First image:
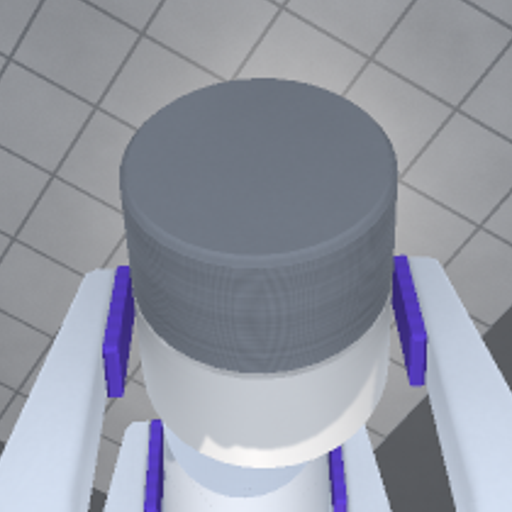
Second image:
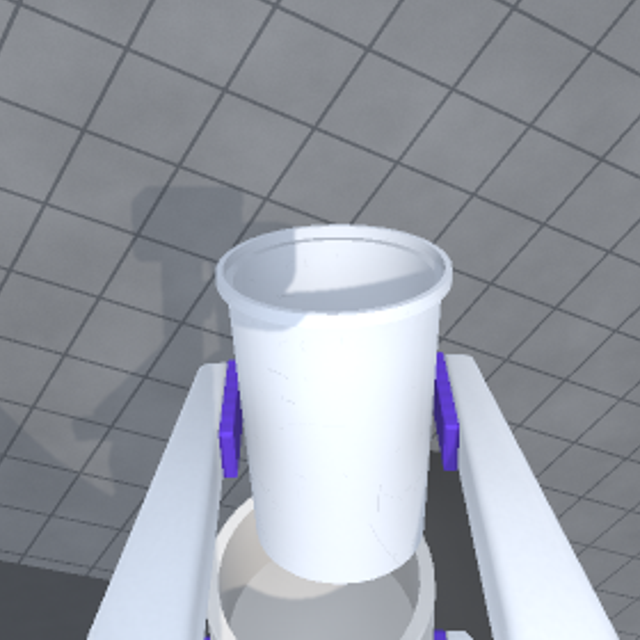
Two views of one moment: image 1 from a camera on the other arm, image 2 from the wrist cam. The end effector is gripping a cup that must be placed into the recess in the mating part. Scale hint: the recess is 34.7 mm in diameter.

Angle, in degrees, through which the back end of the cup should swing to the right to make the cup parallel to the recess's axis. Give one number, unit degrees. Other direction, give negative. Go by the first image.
0
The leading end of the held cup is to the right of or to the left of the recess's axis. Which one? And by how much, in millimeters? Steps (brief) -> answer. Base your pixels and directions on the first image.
Tip at [243, 404], recess at [265, 350]
Gap along the axis ≈ 13.1 mm
Pushed straight in, it lands at [240, 351]
Its miss has a component of 24.4 px to the left
Scale that way ≈ 6.14 px/mm
Offset = 24.4 / 6.14 = 4.0 mm
Answer: Left, 4.0 mm
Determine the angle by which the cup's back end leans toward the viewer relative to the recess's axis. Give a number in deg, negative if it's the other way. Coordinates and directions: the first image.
-17
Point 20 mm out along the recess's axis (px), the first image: [268, 430]
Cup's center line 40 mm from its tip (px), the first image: [247, 480]
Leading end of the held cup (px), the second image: [339, 520]
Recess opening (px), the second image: [318, 571]
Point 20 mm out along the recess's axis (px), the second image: [314, 493]
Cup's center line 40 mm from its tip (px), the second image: [334, 293]
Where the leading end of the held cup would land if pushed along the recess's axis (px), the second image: [341, 570]
